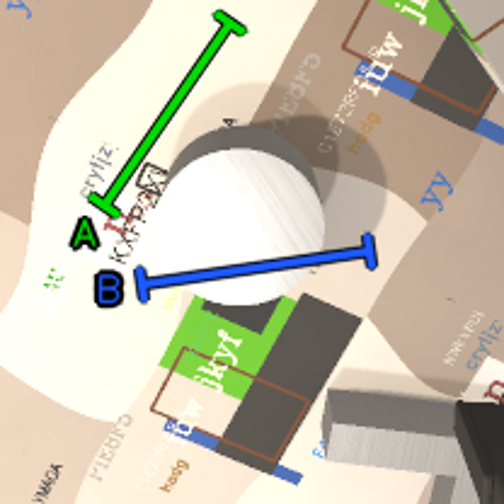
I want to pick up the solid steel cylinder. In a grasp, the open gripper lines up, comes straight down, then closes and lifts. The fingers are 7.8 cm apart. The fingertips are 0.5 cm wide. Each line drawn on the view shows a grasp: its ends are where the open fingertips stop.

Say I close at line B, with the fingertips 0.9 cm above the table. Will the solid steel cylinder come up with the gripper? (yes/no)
no
